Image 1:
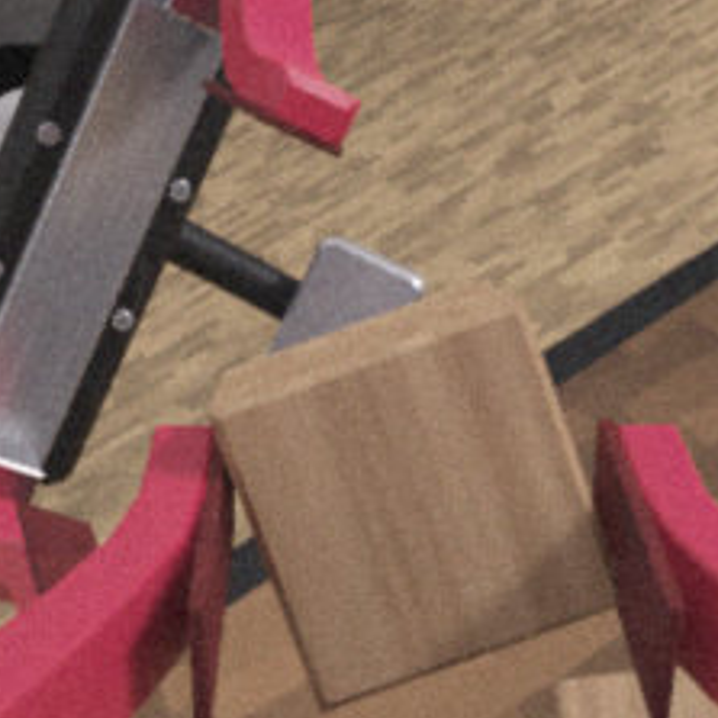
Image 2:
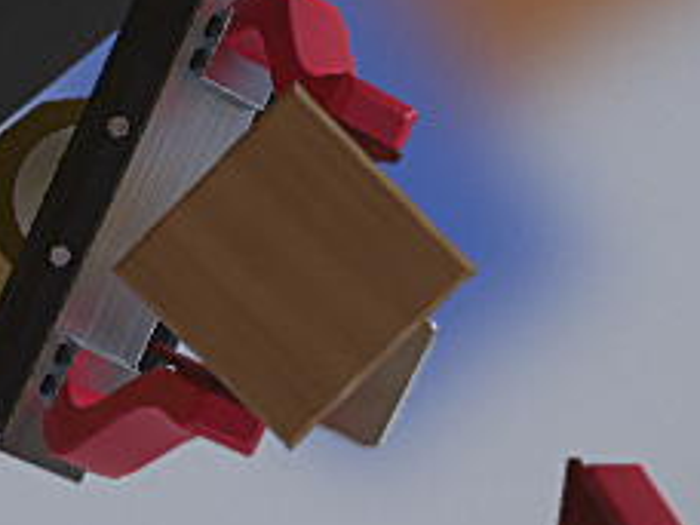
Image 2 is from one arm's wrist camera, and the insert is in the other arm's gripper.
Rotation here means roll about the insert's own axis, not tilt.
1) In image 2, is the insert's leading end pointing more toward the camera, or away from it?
Toward
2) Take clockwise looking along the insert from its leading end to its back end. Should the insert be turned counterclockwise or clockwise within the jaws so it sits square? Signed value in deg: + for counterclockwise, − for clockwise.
20
